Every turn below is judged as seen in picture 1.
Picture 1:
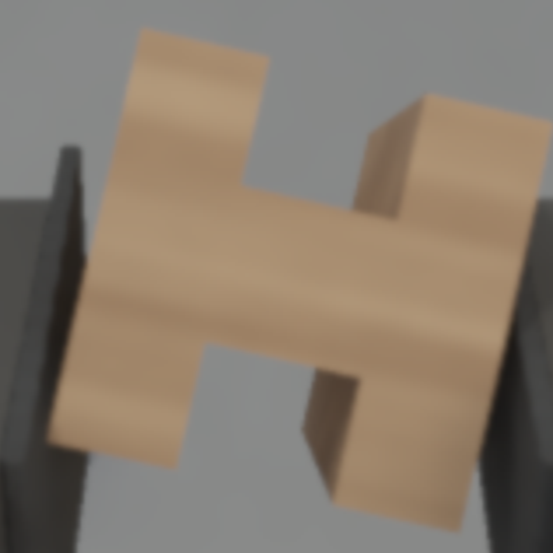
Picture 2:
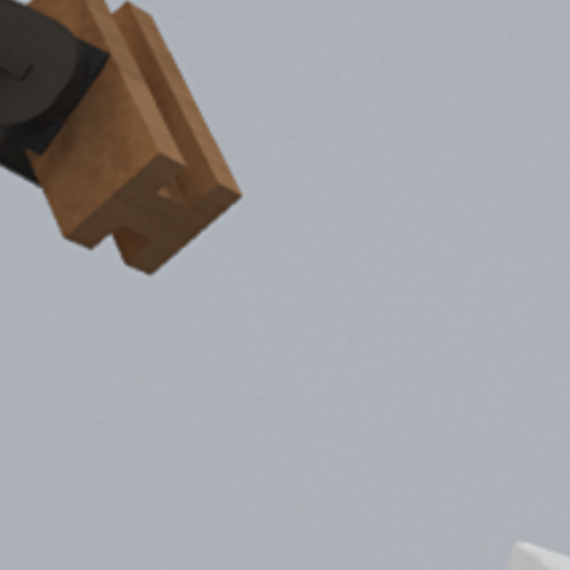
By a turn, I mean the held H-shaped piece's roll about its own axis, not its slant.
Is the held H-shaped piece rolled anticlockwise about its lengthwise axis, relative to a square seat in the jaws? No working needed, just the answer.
No
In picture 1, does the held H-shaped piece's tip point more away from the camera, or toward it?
Away
